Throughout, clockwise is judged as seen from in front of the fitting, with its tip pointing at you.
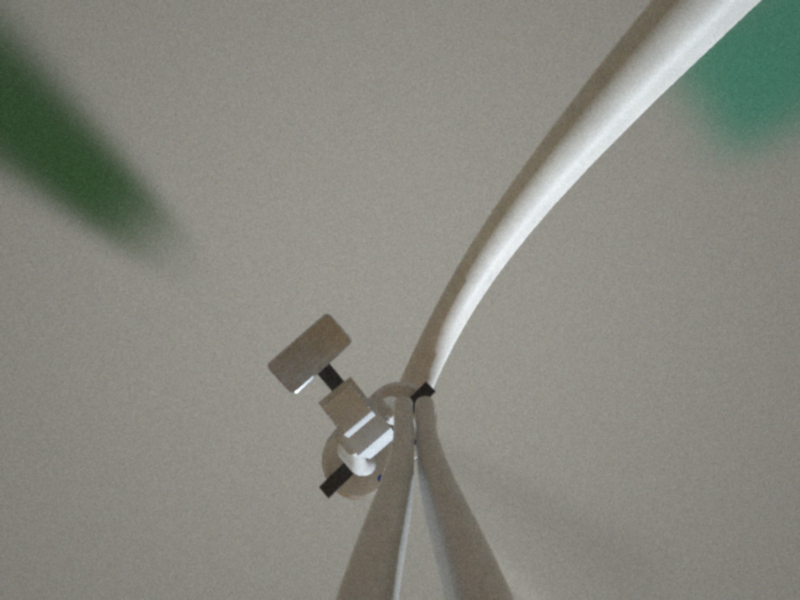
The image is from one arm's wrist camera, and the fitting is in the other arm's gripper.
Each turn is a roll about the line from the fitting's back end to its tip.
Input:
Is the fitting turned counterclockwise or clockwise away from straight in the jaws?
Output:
clockwise
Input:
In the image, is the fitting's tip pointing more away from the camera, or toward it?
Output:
toward
